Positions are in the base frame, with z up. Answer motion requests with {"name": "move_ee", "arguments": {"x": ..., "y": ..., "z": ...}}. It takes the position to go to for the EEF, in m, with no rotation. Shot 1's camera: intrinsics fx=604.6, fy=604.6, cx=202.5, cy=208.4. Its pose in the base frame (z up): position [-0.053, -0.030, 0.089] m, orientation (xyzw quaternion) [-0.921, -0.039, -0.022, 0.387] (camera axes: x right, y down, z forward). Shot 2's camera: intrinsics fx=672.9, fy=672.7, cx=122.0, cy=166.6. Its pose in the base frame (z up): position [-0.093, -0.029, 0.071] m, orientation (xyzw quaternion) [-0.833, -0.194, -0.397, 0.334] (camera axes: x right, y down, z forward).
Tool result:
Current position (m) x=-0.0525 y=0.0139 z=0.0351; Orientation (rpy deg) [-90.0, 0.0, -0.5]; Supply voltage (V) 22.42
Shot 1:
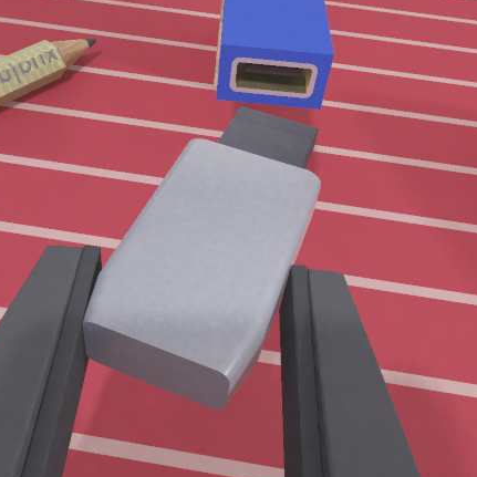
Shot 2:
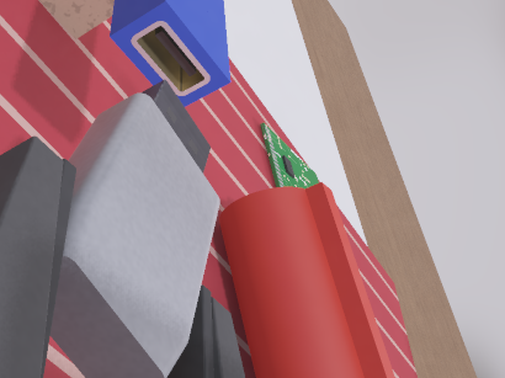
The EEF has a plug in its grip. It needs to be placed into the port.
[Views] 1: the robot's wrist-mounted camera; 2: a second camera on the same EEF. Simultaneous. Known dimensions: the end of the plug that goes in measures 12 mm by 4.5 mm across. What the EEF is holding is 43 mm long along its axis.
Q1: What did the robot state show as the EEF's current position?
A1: x=-0.0525 y=0.0139 z=0.0351

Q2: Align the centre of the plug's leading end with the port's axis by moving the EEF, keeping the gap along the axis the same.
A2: {"name": "move_ee", "arguments": {"x": -0.0526, "y": 0.0139, "z": 0.0342}}
